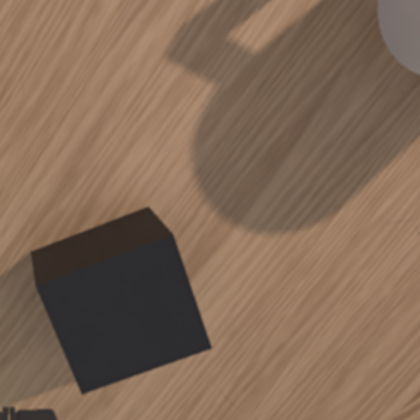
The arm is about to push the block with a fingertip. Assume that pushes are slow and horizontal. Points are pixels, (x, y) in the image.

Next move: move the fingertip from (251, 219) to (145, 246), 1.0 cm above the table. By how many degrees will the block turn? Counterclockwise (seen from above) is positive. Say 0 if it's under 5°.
14
